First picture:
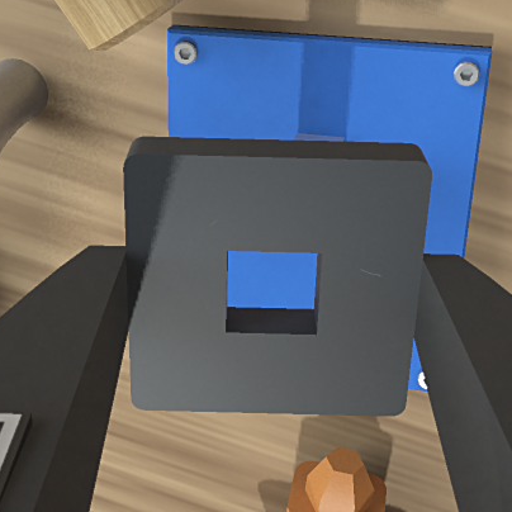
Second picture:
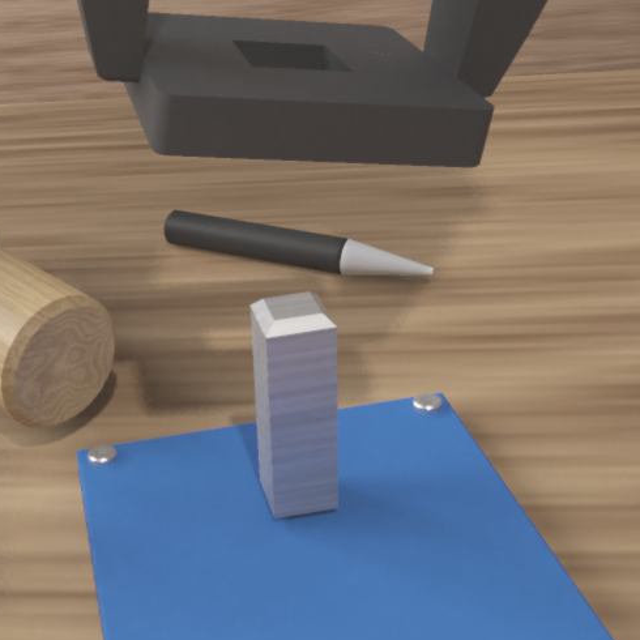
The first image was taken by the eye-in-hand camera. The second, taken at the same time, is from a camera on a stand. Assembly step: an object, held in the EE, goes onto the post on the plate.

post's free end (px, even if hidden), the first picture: (294, 222)
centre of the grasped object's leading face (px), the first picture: (272, 269)
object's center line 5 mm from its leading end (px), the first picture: (272, 282)
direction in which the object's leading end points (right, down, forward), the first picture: [0.01, -0.39, 0.92]
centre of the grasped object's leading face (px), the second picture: (281, 109)
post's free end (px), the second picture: (292, 305)
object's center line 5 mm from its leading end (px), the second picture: (286, 79)
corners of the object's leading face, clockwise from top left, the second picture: (113, 60), (379, 74), (485, 169), (153, 155)
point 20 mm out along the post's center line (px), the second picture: (288, 200)
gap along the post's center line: 33.6 mm
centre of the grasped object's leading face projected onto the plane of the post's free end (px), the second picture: (287, 290)
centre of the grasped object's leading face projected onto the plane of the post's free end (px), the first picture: (299, 198)
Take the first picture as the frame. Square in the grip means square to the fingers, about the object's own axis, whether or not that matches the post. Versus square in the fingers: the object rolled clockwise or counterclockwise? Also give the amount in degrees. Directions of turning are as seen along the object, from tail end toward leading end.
0.0°
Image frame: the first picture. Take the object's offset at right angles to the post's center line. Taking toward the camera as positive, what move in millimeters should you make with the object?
-5.8 mm
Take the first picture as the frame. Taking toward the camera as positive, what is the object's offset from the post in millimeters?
5.8 mm
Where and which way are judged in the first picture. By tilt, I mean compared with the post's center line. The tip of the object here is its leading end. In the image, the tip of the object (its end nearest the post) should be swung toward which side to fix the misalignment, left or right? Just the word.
right
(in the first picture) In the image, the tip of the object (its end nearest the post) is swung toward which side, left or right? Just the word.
left
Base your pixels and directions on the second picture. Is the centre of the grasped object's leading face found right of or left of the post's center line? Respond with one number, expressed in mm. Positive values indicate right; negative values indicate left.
-0.6
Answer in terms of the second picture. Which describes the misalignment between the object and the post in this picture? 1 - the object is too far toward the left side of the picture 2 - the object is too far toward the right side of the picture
1
